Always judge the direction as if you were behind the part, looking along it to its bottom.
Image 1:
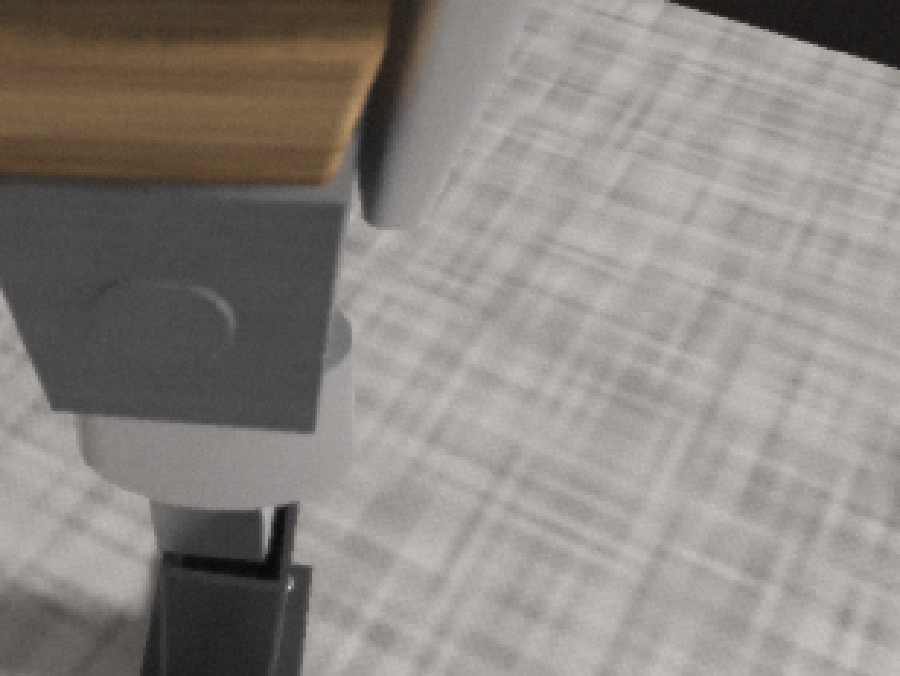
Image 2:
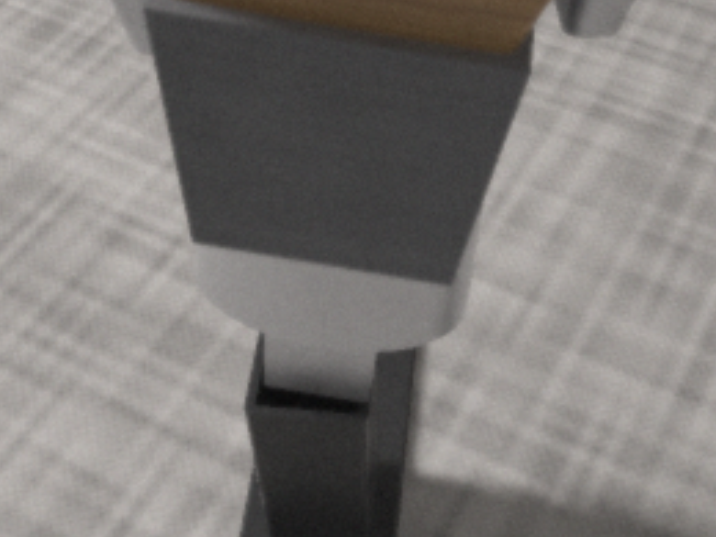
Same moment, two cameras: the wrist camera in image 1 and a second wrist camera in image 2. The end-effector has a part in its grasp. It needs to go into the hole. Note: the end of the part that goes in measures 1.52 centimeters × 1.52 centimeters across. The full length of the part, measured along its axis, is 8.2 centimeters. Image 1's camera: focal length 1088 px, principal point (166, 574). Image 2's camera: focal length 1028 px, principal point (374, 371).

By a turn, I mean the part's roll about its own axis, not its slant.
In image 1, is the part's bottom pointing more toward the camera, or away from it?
away
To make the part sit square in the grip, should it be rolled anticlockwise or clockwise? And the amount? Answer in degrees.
anticlockwise, 11 degrees
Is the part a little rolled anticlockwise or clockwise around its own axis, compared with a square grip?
clockwise
